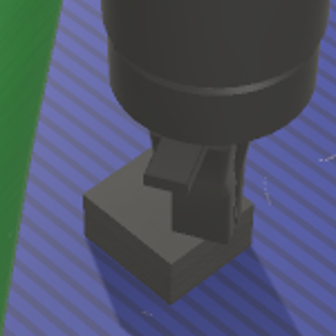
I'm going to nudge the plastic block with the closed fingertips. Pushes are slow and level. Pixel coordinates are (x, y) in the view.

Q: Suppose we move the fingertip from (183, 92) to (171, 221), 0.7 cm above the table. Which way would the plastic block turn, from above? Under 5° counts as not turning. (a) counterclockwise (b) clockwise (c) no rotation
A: a
